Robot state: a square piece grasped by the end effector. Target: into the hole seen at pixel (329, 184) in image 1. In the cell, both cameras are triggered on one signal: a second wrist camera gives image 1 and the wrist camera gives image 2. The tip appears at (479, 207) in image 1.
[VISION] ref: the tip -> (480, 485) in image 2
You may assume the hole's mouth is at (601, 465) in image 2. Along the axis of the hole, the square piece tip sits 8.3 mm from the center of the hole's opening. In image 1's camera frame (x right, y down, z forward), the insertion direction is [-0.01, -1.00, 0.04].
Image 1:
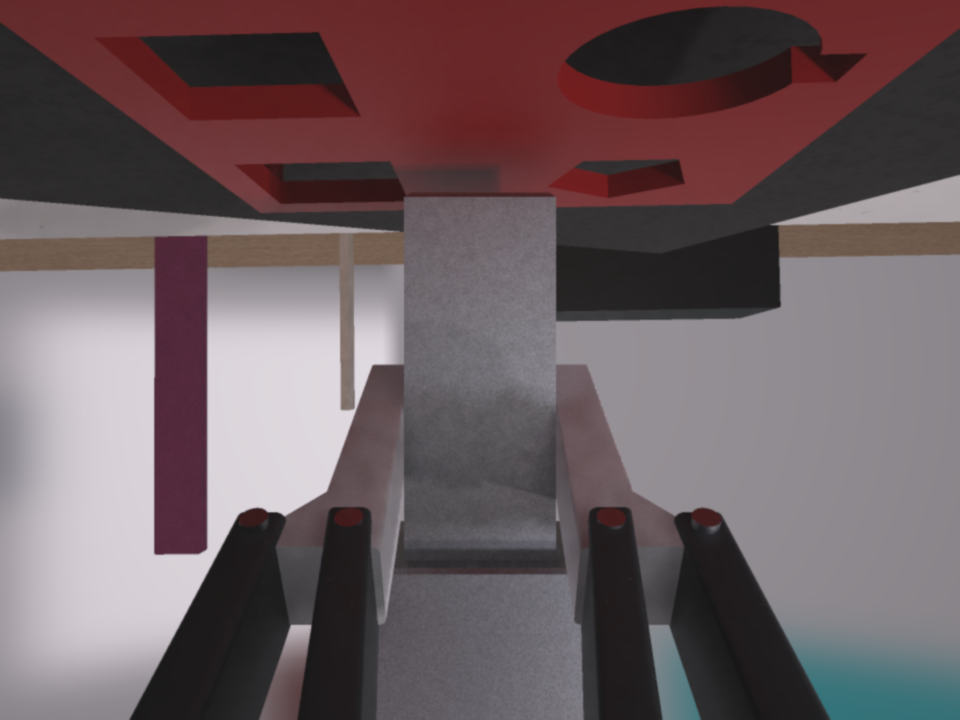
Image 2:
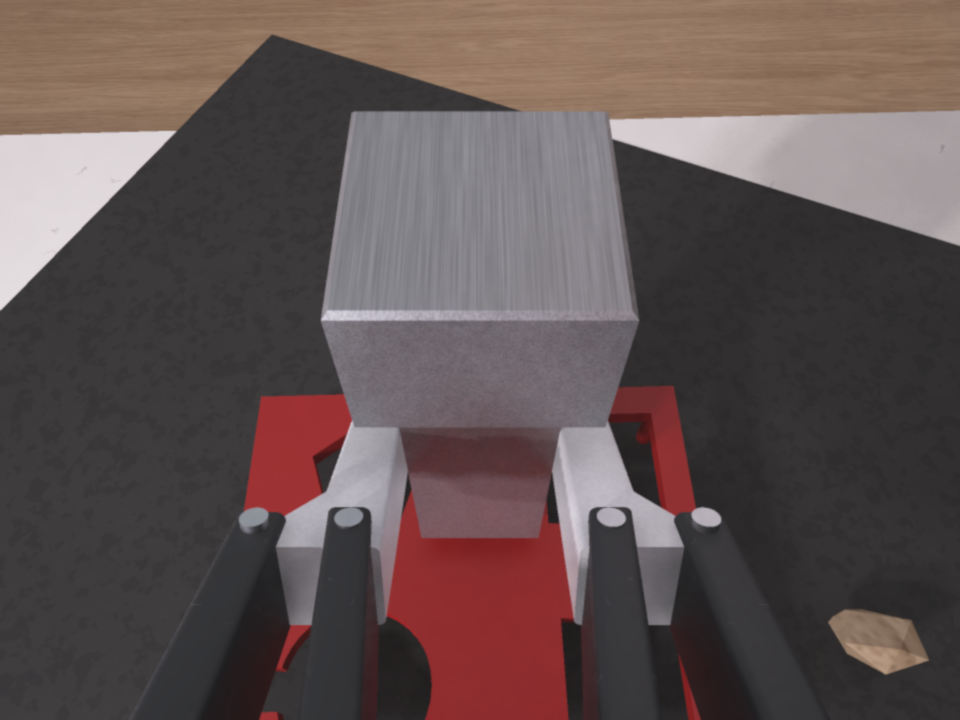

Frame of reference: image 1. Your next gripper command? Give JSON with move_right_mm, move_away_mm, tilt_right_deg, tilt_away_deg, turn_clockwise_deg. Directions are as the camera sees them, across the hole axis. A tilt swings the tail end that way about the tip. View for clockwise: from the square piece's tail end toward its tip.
{"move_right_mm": -35.1, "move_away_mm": 12.8, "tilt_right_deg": 1, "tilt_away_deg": -2, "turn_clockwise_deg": -1}
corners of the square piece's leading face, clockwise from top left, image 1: (410, 192), (549, 192), (538, 219), (421, 219)
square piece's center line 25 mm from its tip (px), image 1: (479, 316)
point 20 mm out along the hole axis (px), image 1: (330, 266)
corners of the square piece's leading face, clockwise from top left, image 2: (430, 439), (529, 439), (533, 535), (426, 535)
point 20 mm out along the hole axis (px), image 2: (611, 437)
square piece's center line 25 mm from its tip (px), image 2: (480, 446)
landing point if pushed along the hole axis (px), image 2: (480, 495)
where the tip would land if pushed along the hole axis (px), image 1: (479, 171)
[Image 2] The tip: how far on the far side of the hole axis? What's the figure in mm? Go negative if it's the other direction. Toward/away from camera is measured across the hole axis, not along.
-16
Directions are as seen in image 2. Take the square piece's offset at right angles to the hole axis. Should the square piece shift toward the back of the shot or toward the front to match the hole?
Toward the back
